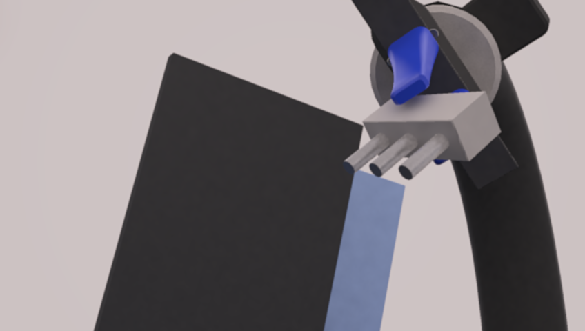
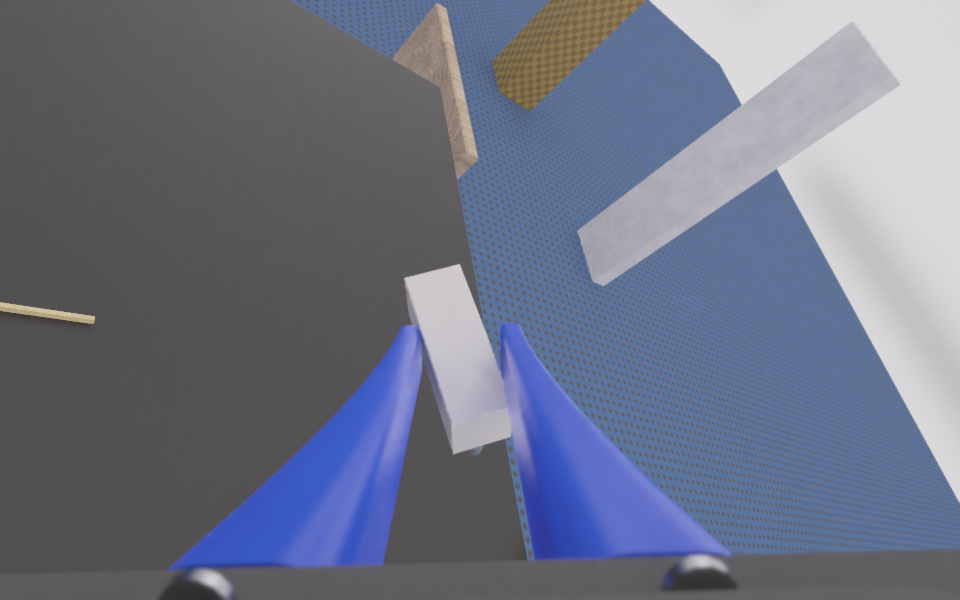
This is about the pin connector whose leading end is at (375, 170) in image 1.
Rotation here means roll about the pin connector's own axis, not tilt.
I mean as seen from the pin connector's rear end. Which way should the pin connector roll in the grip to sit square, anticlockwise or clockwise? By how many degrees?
16° clockwise

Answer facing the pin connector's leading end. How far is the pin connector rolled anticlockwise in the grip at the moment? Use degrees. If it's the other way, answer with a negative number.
-16
